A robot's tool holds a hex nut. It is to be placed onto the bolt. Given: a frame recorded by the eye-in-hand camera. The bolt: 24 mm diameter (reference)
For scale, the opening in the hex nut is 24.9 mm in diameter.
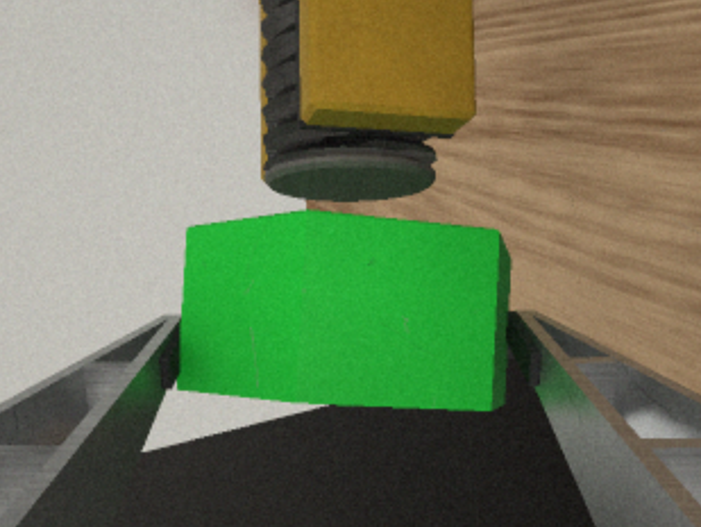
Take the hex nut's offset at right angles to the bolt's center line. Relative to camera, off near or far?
Near

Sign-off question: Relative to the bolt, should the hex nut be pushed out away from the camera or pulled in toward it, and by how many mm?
Out away from the camera, 2.2 mm

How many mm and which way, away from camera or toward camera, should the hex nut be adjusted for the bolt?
2.2 mm away from the camera.

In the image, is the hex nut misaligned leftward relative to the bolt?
No

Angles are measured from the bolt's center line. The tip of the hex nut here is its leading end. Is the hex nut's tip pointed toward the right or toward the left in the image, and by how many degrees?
Toward the right, 4°
